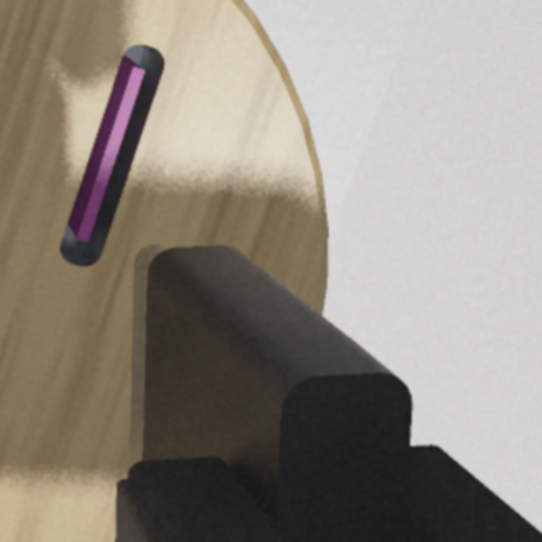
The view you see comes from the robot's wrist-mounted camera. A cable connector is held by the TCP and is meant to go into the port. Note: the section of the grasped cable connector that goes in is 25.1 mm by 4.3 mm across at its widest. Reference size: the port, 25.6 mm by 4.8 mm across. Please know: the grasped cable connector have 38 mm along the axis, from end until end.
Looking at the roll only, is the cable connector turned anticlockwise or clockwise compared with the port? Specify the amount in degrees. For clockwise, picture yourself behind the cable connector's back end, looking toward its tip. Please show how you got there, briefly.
Across its tip, its midline runs from (130, 374) to (176, 372)
Matched to the port, that would run from (131, 368) to (174, 378)
So it's rolled about 17° anticlockwise
So: Anticlockwise, 17°
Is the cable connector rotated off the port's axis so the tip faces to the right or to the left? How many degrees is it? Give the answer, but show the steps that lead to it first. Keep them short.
Tip at (153, 373)
10 mm back along its center line: (190, 418)
If it were straight, that would be at (180, 420)
The difference has a component of 9.7 px to the right
At about 11.69 px/mm, that's 9.7 / 11.69 = 0.8 mm
Its back end leans asin(0.8 / 10) = 5° that way, so its tip points to the left
So: Left, 5°
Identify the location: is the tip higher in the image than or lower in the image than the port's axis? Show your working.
Tip at (153, 373), port at (111, 157)
Gap along the axis ≈ 24.6 mm
Pushed straight in, it lands at (102, 285)
Its miss has a component of 127.7 px toward the bottom of the picture
Scale that way ≈ 8.77 px/mm
Offset = 127.7 / 8.77 = 14.6 mm
So: Lower
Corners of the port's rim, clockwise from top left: (127, 40), (170, 52), (96, 270), (55, 259)
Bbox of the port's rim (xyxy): [55, 40, 170, 270]
